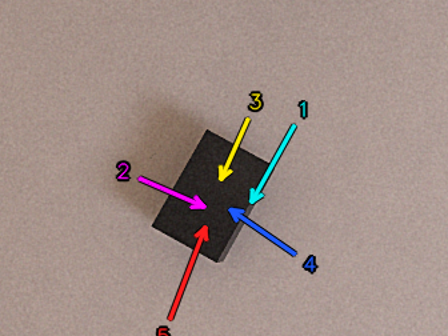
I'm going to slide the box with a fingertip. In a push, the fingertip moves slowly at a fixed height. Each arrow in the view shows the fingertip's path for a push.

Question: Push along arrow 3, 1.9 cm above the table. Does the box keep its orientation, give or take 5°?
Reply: Yes
